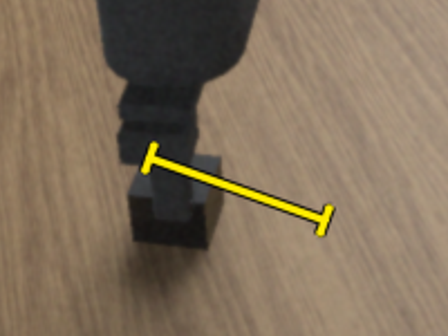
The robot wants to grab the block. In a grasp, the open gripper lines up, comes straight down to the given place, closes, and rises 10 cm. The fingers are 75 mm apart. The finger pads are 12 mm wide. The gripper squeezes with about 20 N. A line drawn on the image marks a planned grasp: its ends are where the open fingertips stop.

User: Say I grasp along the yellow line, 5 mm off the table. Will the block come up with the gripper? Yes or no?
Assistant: No
